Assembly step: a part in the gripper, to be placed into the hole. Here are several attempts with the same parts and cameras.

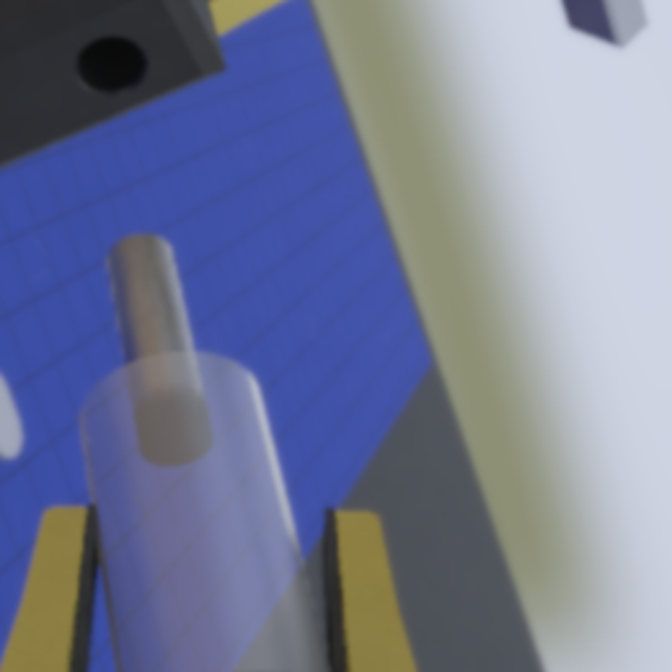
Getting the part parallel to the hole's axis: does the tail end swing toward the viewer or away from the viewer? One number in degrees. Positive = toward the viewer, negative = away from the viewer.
3
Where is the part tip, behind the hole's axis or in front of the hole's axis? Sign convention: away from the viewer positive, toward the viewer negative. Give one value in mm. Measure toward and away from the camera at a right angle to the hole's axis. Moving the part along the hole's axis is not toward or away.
2
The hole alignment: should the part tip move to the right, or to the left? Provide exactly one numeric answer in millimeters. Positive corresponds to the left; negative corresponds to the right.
0
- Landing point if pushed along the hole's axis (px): [110, 85]
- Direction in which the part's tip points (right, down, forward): [-0.18, -0.71, 0.68]

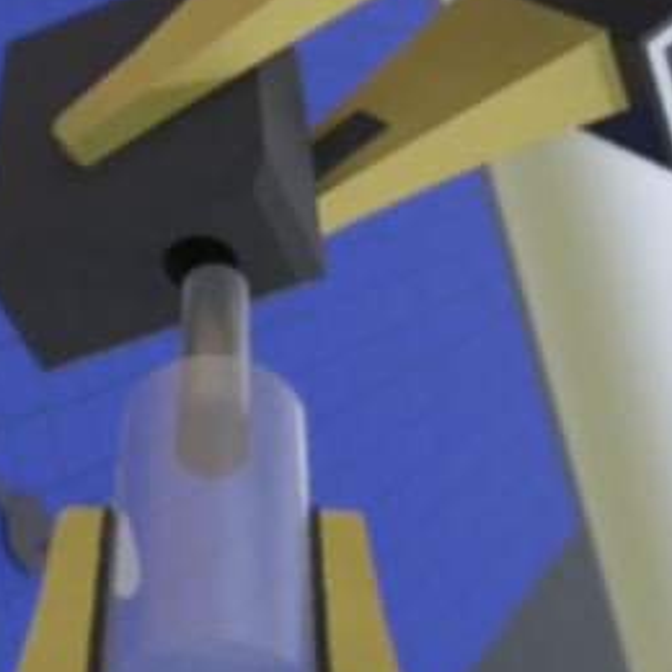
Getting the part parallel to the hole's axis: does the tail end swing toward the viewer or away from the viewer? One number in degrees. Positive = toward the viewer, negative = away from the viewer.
-1
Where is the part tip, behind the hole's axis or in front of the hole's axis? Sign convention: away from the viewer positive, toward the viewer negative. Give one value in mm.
0
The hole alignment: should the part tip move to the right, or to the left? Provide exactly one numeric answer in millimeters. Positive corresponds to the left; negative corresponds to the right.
1
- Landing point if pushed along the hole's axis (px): [214, 266]
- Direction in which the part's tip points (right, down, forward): [0.00, -0.60, 0.80]

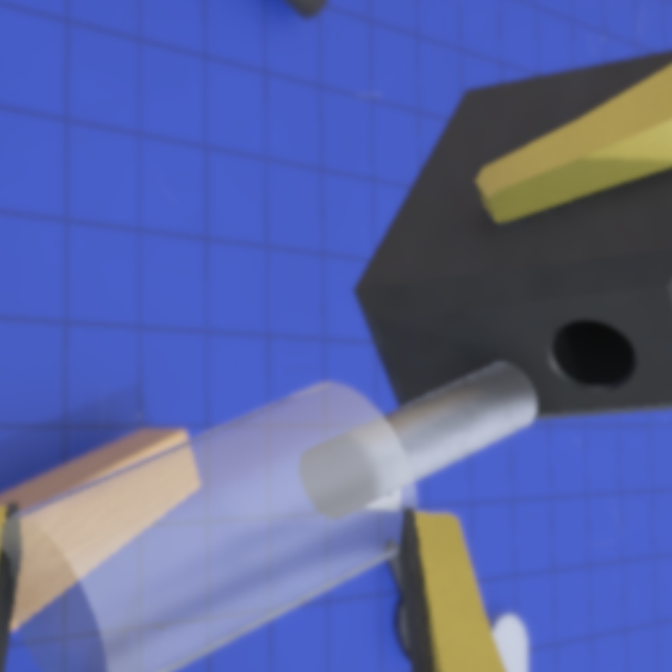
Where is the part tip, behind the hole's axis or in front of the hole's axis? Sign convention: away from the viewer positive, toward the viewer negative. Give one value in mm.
5
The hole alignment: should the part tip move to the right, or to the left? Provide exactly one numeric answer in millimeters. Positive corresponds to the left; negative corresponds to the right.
-5
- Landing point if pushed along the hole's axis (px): [516, 382]
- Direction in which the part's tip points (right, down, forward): [0.80, -0.29, 0.53]

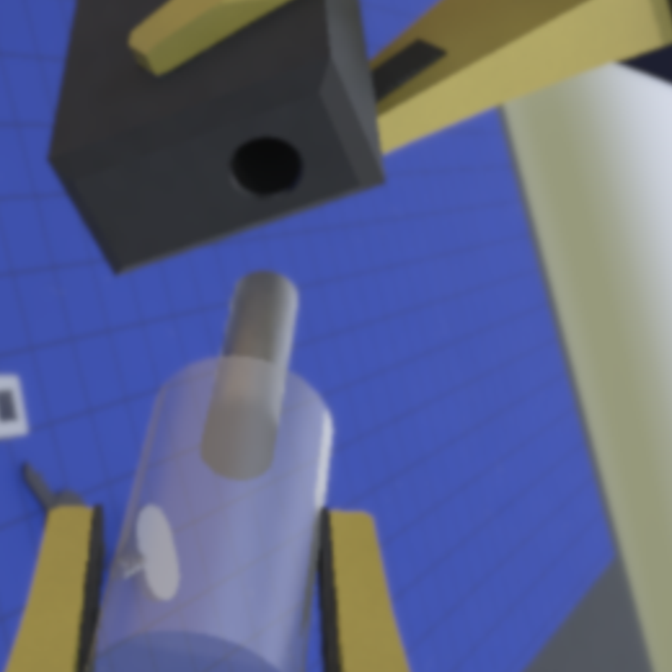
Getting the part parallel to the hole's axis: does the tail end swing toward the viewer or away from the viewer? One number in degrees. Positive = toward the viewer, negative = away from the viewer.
-1
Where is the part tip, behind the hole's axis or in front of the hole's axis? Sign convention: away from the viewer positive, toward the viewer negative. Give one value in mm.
4
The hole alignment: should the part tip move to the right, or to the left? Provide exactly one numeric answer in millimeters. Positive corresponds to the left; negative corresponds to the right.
0
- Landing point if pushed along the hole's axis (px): [263, 202]
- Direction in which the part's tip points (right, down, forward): [0.13, -0.58, 0.80]

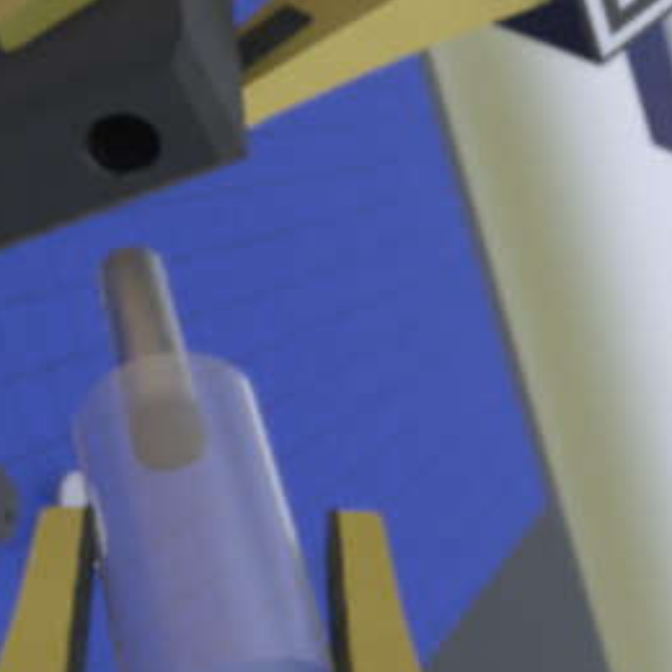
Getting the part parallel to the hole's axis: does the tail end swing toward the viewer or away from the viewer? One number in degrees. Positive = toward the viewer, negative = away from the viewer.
4
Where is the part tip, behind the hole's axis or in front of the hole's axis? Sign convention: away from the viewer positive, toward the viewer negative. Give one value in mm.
5
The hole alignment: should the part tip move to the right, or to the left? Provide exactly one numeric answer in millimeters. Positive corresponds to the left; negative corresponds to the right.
1
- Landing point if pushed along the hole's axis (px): [129, 188]
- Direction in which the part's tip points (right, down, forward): [-0.21, -0.66, 0.72]

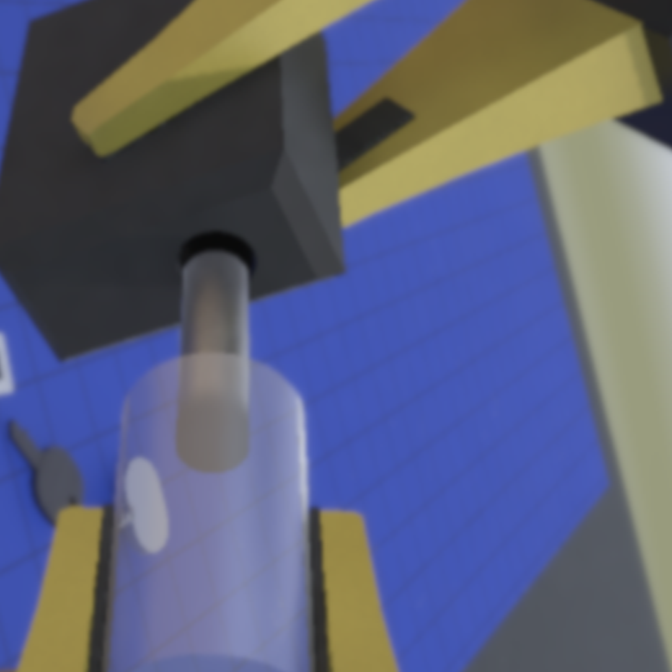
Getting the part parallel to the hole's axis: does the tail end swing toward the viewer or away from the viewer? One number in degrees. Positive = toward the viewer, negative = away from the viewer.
0
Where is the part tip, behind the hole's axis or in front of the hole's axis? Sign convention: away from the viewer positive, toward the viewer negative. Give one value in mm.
0
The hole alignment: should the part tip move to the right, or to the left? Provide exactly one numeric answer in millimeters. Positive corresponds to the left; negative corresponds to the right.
0
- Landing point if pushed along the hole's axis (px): [215, 261]
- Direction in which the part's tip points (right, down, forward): [0.00, -0.64, 0.76]

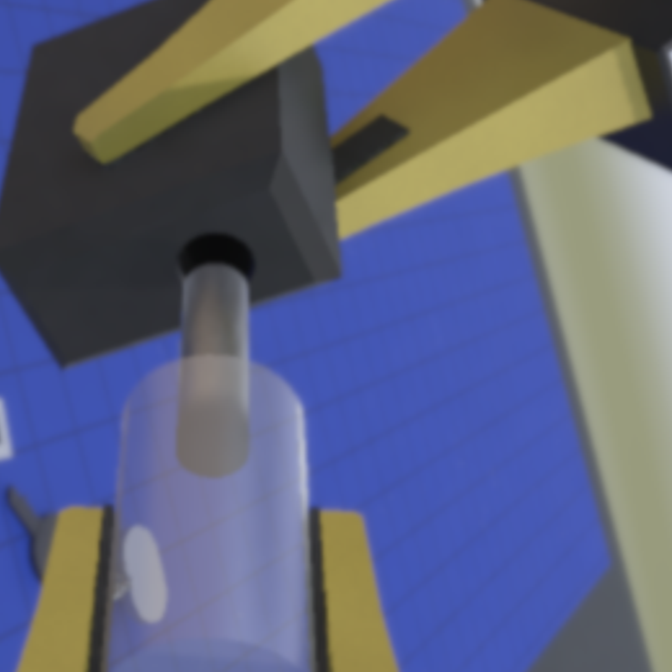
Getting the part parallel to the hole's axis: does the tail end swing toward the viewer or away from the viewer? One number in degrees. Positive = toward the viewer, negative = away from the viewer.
0
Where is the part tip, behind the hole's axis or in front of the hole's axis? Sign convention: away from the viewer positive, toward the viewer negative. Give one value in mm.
0
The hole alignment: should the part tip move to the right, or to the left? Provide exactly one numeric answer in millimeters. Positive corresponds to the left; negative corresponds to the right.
0
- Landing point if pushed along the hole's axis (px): [215, 264]
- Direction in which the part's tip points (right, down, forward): [0.00, -0.60, 0.80]
